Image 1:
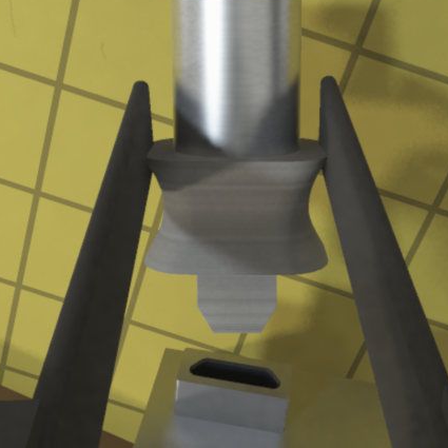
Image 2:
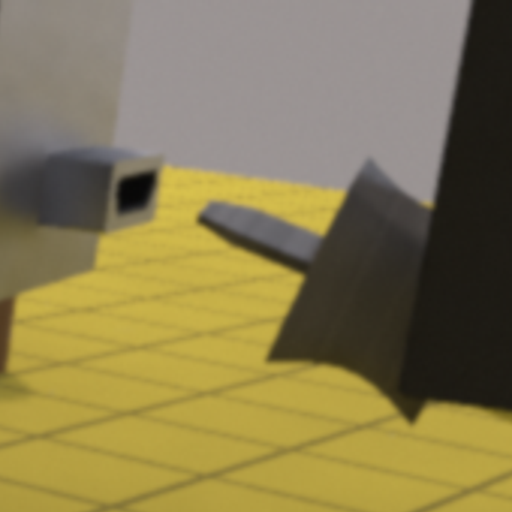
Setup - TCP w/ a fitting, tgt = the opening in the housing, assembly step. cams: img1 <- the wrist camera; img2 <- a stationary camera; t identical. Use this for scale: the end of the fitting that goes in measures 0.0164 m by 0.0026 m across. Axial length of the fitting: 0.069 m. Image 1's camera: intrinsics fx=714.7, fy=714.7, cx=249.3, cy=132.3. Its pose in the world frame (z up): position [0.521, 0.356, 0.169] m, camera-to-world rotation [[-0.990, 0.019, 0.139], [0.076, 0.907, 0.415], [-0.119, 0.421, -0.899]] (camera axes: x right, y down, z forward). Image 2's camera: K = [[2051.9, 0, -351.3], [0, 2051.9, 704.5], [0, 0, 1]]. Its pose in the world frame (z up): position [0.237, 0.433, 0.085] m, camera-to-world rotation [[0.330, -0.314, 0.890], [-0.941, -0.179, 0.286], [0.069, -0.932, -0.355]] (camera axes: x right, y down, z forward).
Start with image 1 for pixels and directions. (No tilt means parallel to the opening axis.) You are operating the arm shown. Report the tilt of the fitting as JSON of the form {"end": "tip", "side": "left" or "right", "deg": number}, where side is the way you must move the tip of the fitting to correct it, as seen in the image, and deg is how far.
{"end": "tip", "side": "left", "deg": 7}
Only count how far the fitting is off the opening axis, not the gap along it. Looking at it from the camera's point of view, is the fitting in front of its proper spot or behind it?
behind
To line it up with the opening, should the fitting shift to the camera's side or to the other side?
the camera's side
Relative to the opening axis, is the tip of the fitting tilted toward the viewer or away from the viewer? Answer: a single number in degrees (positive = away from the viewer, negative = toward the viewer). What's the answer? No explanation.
-16
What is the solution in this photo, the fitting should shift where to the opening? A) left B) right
B
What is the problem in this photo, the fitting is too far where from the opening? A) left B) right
A
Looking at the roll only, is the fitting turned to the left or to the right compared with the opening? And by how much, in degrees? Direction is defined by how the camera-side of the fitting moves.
Right, 5°
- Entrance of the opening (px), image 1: (235, 372)
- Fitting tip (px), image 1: (237, 331)
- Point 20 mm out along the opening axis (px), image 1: (245, 297)
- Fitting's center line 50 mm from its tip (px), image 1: (236, 92)
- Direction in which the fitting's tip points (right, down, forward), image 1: [0.00, 0.99, 0.16]
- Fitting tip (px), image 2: (202, 211)
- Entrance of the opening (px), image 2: (135, 192)
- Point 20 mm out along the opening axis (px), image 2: (274, 210)
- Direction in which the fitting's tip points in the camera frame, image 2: [-0.87, -0.44, 0.22]
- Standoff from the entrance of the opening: 10 mm
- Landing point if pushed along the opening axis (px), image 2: (135, 202)
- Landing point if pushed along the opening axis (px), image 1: (232, 366)
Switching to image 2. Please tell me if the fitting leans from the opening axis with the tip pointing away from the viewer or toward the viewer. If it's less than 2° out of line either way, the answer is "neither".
Toward
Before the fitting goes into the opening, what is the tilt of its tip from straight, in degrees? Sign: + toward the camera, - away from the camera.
+10°
